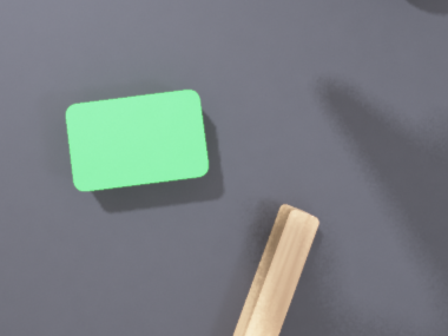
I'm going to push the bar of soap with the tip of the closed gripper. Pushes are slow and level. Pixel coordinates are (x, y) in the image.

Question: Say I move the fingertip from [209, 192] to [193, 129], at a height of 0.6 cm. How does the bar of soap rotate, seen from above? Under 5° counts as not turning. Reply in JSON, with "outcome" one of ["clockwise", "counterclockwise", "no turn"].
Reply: {"outcome": "counterclockwise"}
